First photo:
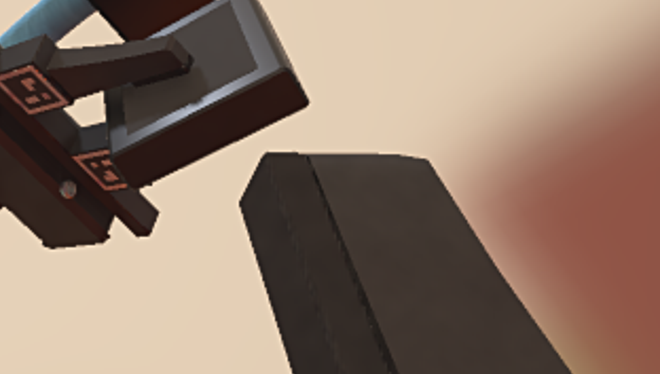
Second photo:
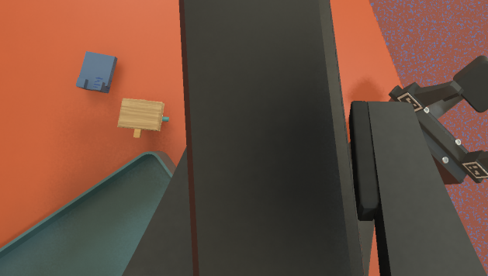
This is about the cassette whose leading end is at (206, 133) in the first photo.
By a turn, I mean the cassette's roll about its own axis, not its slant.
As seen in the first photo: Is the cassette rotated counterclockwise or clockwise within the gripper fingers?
clockwise

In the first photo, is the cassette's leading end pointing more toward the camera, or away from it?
toward

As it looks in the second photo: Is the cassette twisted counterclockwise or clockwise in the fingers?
counterclockwise

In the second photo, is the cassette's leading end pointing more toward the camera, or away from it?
away

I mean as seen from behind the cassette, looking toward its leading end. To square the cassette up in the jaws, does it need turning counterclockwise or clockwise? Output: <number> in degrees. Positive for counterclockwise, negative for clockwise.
-7
